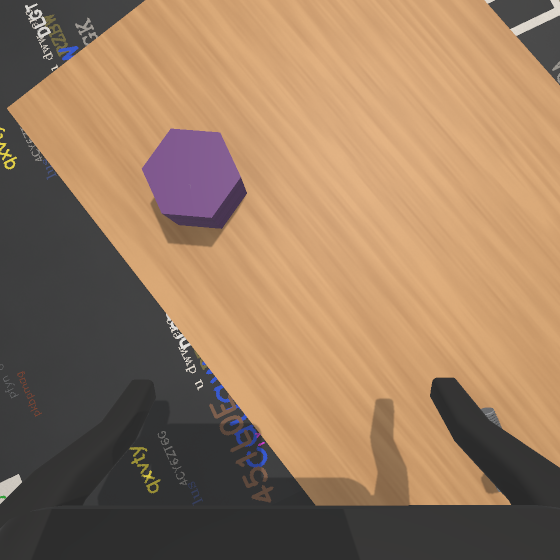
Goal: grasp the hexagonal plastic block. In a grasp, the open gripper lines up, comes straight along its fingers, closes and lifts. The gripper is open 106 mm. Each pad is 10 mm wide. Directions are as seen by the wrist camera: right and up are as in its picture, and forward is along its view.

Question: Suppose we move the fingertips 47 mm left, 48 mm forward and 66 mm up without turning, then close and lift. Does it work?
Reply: No.
